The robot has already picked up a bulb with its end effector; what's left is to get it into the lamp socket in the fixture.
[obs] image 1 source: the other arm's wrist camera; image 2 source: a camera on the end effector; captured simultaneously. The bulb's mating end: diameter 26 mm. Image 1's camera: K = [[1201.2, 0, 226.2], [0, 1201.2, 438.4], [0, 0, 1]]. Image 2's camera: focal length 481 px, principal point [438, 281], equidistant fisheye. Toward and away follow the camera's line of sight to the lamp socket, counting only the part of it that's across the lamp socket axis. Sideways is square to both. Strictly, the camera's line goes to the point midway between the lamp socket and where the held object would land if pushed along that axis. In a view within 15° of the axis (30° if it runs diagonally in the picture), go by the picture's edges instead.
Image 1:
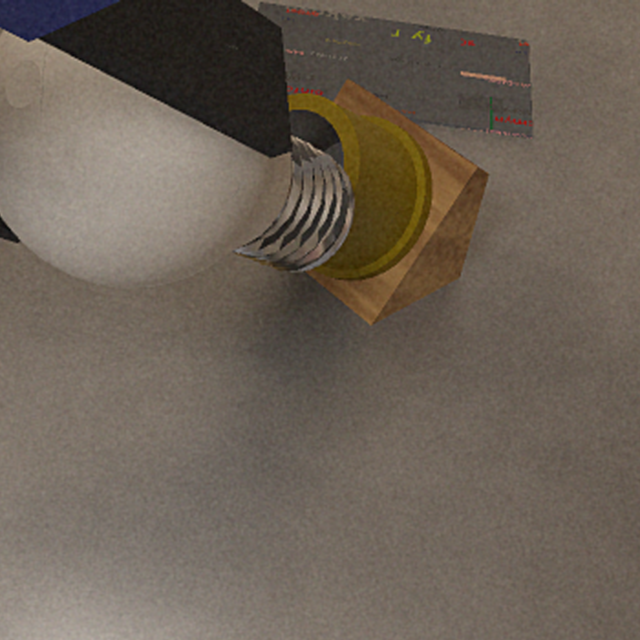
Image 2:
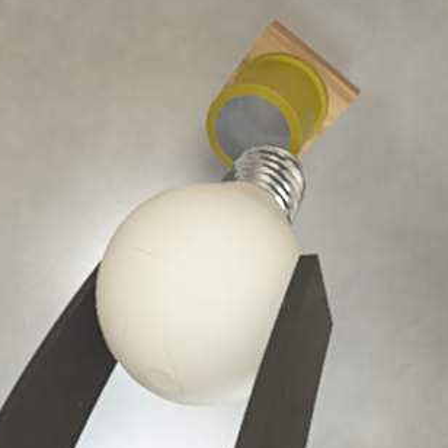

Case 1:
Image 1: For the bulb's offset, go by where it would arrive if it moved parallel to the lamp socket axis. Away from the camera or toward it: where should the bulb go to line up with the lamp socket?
Away from it
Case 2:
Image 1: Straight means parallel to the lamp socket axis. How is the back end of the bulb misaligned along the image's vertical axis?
Tilted up
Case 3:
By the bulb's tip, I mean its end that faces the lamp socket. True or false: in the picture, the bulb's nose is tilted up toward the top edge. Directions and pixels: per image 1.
False
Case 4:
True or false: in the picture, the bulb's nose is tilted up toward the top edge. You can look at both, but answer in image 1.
False
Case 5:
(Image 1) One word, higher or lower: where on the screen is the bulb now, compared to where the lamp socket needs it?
lower
